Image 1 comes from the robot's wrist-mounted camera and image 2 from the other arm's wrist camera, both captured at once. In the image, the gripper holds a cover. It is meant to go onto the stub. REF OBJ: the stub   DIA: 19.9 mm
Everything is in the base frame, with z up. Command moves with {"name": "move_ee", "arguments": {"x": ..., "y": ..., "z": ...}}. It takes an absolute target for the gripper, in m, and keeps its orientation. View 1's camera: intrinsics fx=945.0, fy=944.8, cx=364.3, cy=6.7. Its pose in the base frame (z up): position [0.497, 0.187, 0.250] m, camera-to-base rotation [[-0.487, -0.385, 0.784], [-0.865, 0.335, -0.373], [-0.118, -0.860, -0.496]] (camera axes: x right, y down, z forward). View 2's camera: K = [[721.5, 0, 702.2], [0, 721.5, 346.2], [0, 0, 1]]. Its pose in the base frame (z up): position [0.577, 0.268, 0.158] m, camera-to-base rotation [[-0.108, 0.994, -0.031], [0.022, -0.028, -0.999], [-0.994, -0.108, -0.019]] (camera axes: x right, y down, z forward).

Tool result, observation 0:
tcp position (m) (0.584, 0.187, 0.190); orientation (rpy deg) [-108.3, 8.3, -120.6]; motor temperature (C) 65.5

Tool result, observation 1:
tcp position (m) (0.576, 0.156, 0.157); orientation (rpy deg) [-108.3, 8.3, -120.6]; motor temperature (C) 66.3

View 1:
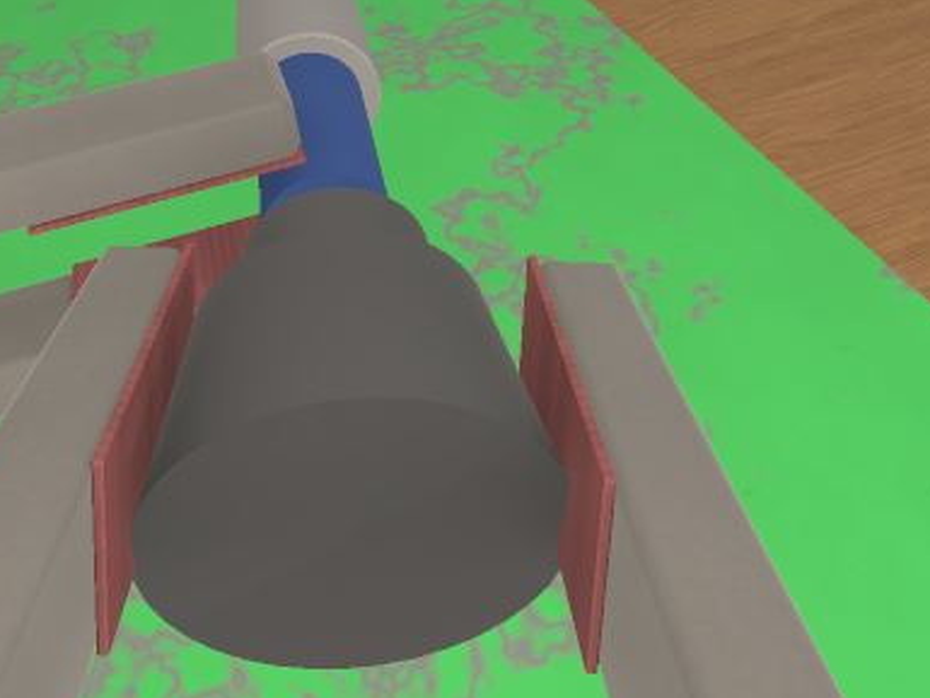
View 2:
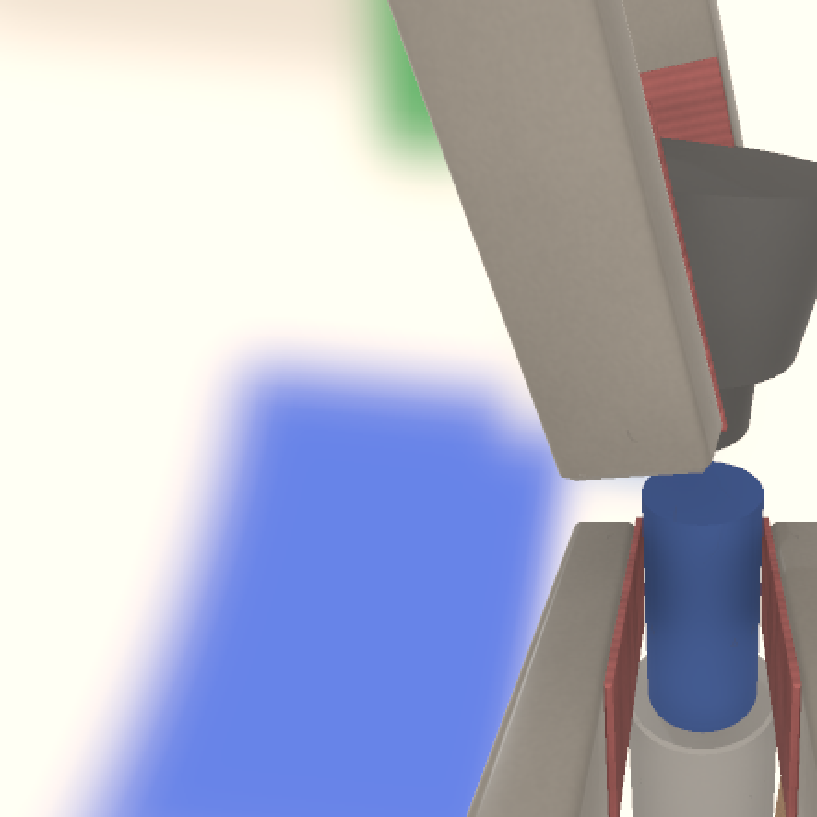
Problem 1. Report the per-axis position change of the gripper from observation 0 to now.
(-0.008, -0.031, -0.033)
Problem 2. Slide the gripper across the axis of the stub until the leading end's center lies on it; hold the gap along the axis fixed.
{"name": "move_ee", "arguments": {"x": 0.576, "y": 0.157, "z": 0.152}}
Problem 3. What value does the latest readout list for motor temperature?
66.3 C
